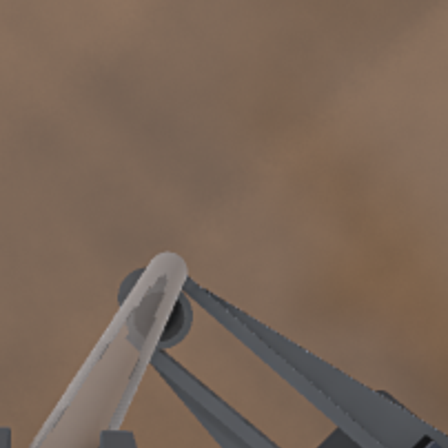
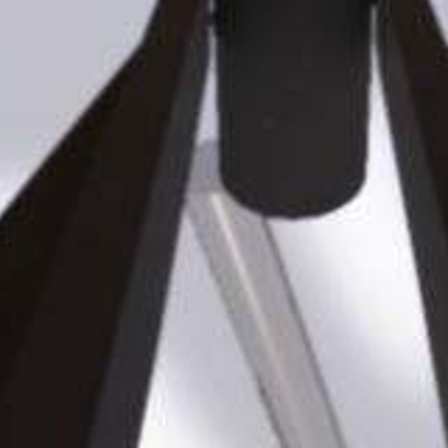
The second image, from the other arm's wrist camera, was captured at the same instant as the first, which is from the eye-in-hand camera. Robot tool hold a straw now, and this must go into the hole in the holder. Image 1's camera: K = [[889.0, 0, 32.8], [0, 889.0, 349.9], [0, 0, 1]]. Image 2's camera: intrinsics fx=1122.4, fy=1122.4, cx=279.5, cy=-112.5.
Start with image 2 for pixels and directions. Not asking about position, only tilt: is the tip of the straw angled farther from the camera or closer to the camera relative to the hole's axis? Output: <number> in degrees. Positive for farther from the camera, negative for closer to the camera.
-6

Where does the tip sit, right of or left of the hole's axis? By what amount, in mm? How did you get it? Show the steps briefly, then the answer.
Tip at (210, 166), hole at (293, 168)
Gap along the axis ≈ 6.5 mm
Pushed straight in, it lands at (208, 127)
Its miss has a component of 84.0 px left
Scale that way ≈ 7.72 px/mm
Offset = 84.0 / 7.72 = 10.9 mm
Answer: left, 10.9 mm

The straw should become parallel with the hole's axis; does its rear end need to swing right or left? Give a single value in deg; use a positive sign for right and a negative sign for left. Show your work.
Tip at (210, 166)
50 mm back along its center line: (291, 386)
If it were straight, that would be at (220, 423)
The difference has a component of 71.4 px right
At about 6.39 px/mm, that's 71.4 / 6.39 = 11.2 mm
Its rear end leans asin(11.2 / 50) = 13° that way, so its tip points left
Answer: -13

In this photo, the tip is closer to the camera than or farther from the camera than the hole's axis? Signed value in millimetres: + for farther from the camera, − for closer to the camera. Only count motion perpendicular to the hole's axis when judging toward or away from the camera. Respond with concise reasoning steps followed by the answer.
Image 2: tip at (210, 166), hole at (293, 168)
Image 1: tip at (167, 271), hole at (159, 317)
Let g be the gap along the axis, d the offset away from image 2's camera, and s the offset to the right in image 2
s ≈ -10.9 mm
In image 2 it looks -0.2 mm out along the axis: 0.77 g - 0.64 d - 0.03 s = -0.2
In image 1 it looks -9.6 mm out along the axis: 0.21 g - 0.94 d + 0.26 s = -9.6
Solving: g = 6.5 mm, d = 8.7 mm
Answer: 8.7

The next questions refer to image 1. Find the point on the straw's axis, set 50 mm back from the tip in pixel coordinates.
(140, 320)

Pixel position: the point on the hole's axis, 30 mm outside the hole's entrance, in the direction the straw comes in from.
(171, 338)

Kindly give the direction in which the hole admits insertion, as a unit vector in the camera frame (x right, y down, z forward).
[0.03, -0.22, 0.98]

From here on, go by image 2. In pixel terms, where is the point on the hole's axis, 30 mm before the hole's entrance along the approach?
(293, 340)

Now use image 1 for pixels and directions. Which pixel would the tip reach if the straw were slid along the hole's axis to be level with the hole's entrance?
(165, 268)

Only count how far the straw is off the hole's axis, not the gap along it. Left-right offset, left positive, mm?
-1.2 mm
